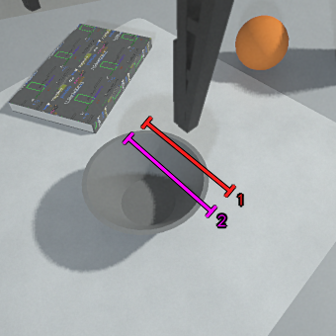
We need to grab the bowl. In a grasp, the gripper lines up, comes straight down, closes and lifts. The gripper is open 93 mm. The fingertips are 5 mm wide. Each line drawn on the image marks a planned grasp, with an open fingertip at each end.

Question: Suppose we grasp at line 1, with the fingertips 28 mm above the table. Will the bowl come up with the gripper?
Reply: No
